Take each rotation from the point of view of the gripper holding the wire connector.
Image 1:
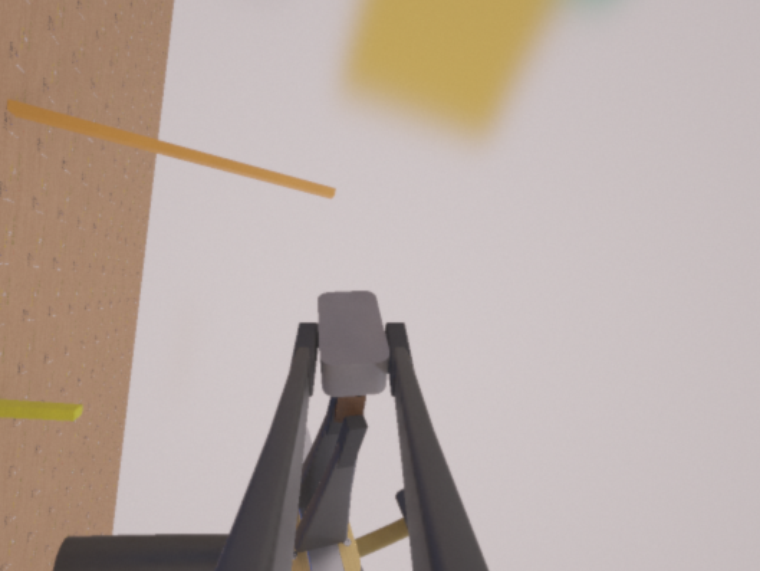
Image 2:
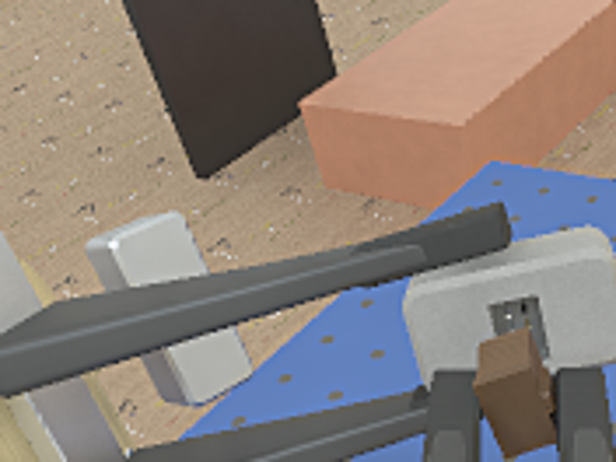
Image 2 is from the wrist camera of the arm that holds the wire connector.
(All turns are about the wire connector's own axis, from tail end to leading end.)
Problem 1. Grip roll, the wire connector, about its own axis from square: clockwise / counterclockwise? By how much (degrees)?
Counterclockwise, 19.9 deg
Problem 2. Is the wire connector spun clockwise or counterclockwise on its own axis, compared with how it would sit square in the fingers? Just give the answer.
Counterclockwise
